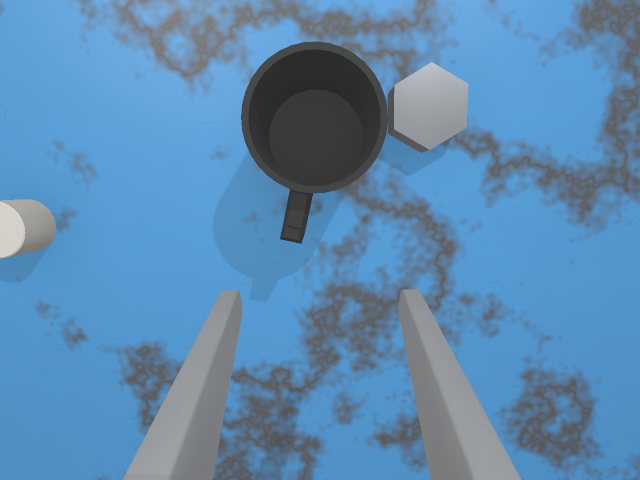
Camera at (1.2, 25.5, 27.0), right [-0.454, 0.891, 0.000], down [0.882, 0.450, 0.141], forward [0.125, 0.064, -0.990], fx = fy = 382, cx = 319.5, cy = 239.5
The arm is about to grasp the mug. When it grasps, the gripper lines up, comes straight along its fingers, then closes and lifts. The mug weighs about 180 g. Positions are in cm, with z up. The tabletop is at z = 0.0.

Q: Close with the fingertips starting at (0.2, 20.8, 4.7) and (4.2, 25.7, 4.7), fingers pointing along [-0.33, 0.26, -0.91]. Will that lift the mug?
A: No
